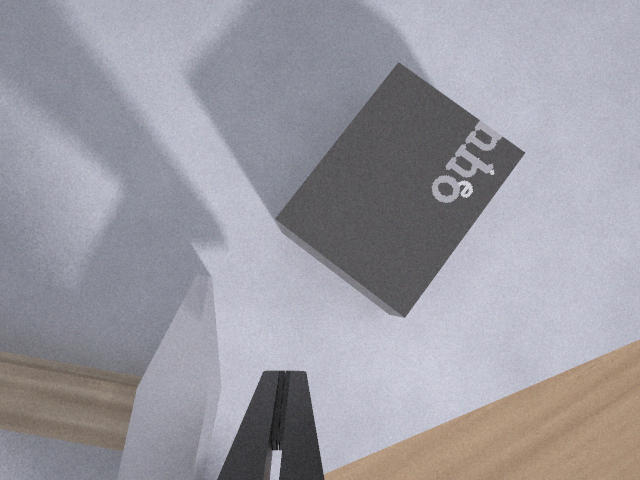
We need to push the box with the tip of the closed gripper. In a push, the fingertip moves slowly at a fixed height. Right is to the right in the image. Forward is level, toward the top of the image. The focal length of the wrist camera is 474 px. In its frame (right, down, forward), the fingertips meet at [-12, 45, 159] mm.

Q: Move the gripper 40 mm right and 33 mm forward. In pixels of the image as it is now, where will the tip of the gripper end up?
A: [400, 277]

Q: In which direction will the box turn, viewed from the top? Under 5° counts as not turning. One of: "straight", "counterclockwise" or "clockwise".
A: counterclockwise

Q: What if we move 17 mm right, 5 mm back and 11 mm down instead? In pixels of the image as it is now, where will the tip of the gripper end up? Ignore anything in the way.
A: [333, 384]
